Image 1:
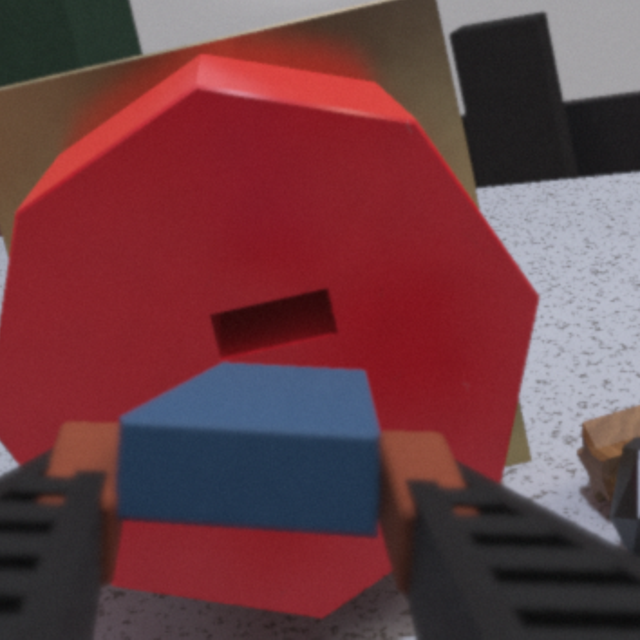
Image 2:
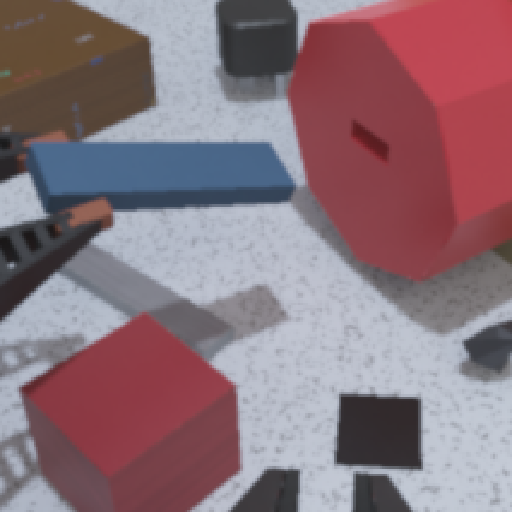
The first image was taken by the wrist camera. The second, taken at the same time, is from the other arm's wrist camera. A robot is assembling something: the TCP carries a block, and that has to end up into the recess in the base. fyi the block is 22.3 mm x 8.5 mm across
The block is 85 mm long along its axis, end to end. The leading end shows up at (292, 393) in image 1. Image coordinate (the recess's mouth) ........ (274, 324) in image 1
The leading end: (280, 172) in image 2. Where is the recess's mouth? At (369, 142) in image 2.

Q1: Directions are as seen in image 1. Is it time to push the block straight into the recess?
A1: No. Swing the block's tail end 4° to the right and 18° further from the camera, pivoting on its leading end. Turn it 15° anticlockwise, as seen from its tail end. Shift the block 1.4 mm to the left and 2.4 mm further from the camera. Then slide it straight in.
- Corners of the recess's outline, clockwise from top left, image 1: (209, 314), (328, 287), (338, 333), (220, 360)
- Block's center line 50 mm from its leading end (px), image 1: (272, 430)
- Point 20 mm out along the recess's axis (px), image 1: (279, 361)
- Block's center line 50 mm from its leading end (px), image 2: (148, 175)
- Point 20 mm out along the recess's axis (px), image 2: (326, 157)
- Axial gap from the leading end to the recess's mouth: 41.0 mm
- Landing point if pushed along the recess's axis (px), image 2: (372, 138)
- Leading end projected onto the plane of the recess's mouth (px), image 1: (279, 311)
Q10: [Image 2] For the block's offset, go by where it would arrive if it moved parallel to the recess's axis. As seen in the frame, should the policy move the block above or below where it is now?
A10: Below
